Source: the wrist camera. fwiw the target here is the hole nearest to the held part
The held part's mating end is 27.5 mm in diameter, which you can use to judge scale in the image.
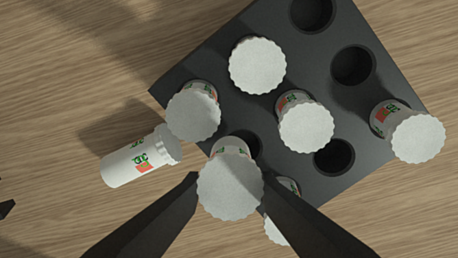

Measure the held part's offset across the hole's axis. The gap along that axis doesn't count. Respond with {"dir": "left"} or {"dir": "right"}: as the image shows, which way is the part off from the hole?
{"dir": "left"}

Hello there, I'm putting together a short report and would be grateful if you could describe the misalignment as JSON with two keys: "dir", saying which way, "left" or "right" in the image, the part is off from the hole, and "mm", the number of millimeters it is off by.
{"dir": "left", "mm": 8.2}

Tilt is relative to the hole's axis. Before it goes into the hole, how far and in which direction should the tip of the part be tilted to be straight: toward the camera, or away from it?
14° toward the camera

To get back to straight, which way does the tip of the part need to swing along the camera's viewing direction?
Toward the camera

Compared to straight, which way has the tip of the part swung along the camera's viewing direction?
Away from the camera

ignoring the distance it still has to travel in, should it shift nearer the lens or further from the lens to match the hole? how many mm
further from the lens, 3.9 mm
